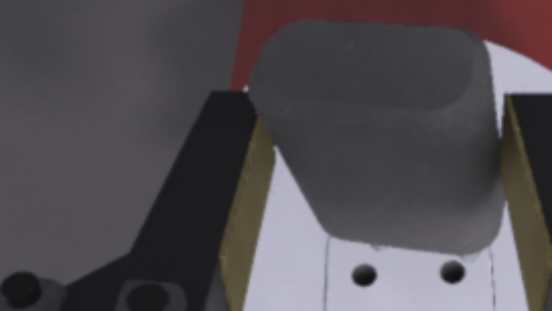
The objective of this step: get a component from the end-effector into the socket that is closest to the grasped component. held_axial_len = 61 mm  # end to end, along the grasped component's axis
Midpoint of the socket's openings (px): (408, 274)
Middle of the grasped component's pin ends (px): (424, 248)
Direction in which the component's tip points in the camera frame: [0.18, 0.65, 0.74]
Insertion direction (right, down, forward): [0.08, 0.65, 0.76]
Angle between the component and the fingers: 67°
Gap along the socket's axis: 8.5 mm
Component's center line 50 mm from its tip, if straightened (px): (411, 108)
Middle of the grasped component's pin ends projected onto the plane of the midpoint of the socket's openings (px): (426, 265)

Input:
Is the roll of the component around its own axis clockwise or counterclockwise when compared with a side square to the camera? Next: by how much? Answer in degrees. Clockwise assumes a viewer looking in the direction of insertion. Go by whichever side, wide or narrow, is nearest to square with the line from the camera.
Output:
Clockwise, 28°

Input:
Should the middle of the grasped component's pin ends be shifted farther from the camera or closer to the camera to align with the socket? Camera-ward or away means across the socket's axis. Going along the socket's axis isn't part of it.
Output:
Closer

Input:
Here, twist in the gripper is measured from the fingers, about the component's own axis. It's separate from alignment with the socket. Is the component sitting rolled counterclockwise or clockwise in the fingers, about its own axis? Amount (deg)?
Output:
Clockwise, 13°

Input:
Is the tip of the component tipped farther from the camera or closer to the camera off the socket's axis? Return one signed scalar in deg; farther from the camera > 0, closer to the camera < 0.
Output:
-1

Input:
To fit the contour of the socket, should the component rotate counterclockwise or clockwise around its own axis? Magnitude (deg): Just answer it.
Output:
Counterclockwise, 13°

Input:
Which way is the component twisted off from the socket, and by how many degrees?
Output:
Clockwise, 13°
